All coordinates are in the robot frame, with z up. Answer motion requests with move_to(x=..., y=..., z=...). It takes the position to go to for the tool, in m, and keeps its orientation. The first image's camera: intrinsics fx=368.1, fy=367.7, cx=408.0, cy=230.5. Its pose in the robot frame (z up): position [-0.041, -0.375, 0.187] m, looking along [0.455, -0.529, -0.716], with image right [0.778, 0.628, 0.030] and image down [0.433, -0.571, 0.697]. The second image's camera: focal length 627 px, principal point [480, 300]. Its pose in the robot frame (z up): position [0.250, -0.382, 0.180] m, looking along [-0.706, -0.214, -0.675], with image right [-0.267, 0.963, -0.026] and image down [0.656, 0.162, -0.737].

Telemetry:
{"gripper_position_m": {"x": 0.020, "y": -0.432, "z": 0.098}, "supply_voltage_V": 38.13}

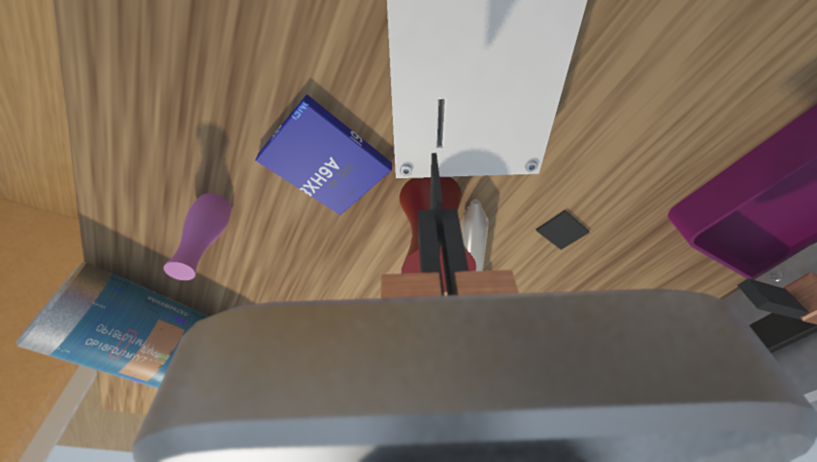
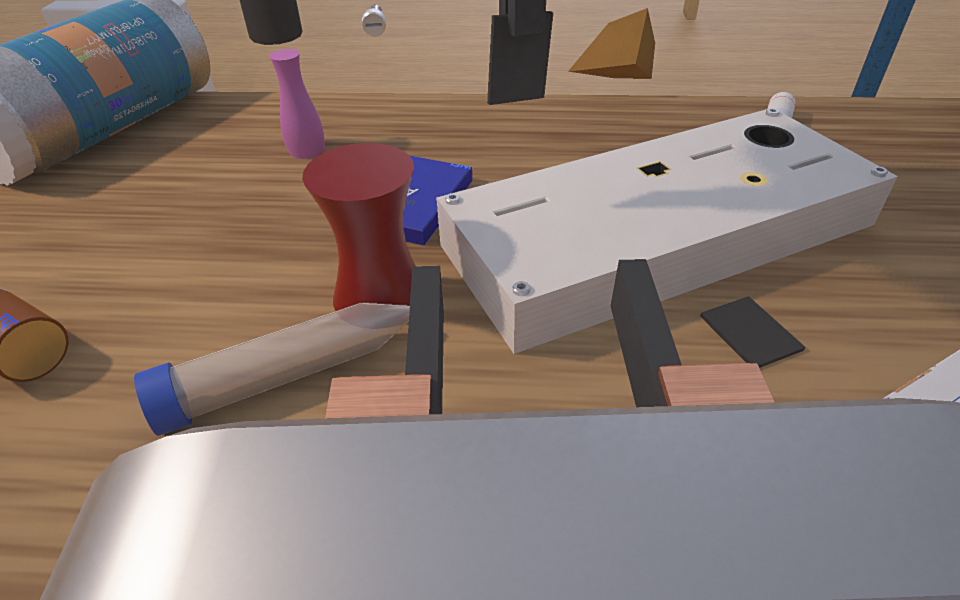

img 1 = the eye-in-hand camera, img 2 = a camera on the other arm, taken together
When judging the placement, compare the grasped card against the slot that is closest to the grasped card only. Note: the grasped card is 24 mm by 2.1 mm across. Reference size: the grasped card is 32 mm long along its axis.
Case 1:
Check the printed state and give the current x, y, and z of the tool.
{"x": 0.020, "y": -0.432, "z": 0.098}

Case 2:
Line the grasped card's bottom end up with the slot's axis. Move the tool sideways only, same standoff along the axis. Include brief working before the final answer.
Now at {"x": 0.020, "y": -0.432, "z": 0.098}
Move by {"x": 0.006, "y": 0.004, "z": 0.000}
x: 0.020 + 0.006 = 0.026
y: -0.432 + 0.004 = -0.428
z: 0.098 + 0.000 = 0.098
=> move_to(x=0.026, y=-0.428, z=0.098)

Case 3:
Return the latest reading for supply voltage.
38.13 V
